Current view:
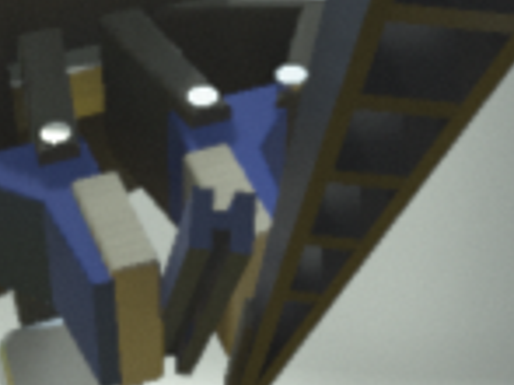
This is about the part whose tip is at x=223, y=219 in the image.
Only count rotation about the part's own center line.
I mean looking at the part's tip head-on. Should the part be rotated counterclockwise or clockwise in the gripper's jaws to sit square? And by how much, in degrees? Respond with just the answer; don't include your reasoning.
21.6° counterclockwise
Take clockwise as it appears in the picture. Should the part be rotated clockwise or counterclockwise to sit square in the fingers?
counterclockwise
